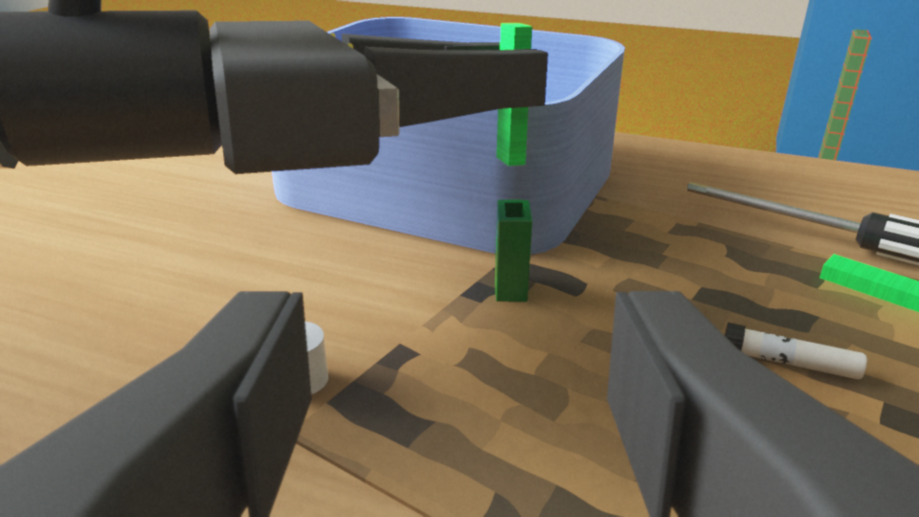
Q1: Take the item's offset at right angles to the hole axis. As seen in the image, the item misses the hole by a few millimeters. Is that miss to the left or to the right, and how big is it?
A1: To the left, 2 mm
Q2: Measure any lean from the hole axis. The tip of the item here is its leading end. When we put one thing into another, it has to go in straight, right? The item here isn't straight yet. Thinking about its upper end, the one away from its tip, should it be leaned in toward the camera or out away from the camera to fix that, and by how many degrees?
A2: In toward the camera, 7 degrees.
